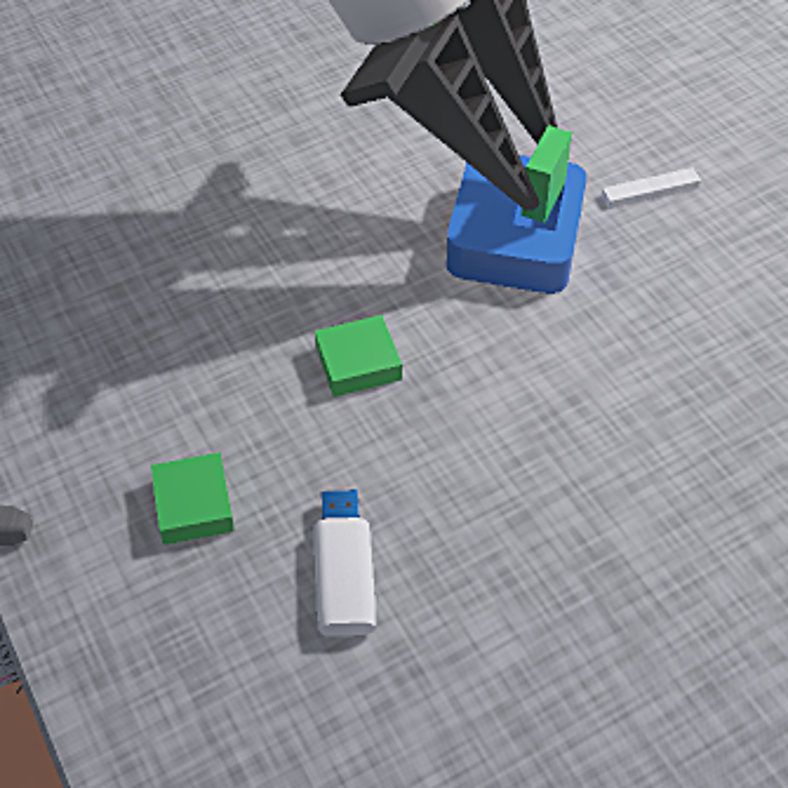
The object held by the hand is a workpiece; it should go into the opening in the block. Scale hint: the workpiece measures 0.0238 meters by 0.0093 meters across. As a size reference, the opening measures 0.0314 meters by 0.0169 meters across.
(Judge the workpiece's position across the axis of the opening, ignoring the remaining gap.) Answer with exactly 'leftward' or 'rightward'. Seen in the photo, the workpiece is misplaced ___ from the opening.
rightward

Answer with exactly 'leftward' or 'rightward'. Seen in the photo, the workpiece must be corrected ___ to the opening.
leftward

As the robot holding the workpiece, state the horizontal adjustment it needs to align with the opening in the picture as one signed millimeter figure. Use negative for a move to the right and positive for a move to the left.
+1.6 mm

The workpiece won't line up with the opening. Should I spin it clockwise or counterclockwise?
Spin it 11.1° counterclockwise.

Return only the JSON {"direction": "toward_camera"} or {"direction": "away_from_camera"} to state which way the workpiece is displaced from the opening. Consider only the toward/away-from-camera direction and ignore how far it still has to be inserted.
{"direction": "toward_camera"}
